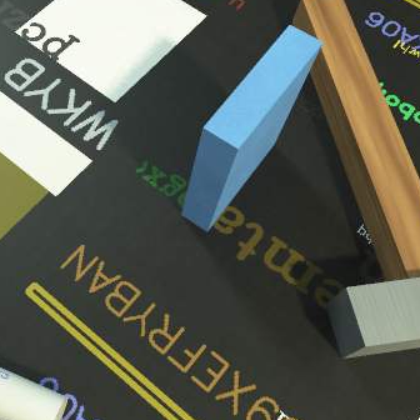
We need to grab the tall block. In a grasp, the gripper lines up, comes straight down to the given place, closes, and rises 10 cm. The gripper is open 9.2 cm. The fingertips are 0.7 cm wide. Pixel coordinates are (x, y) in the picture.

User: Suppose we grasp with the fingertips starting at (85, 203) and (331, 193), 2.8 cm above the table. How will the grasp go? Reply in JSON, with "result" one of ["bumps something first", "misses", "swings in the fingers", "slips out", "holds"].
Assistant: {"result": "slips out"}
